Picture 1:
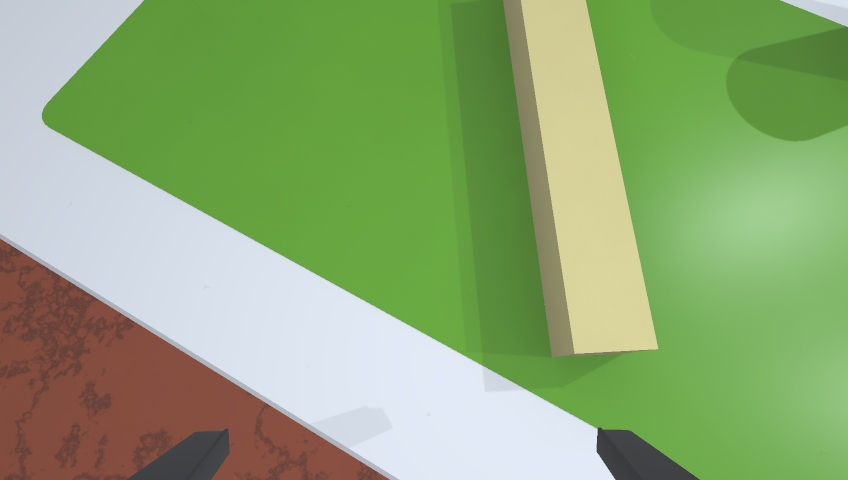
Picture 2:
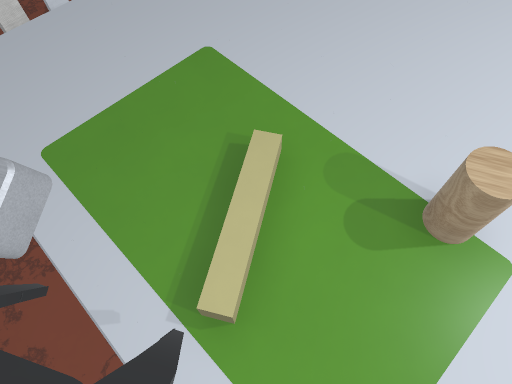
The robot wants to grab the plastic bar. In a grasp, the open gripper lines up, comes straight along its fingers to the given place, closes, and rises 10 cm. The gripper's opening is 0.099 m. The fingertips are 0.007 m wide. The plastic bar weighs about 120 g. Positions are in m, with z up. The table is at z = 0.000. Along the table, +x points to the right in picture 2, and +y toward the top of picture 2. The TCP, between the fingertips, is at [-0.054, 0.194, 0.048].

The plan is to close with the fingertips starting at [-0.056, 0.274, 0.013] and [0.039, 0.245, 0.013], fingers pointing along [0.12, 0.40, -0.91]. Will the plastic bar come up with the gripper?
No.
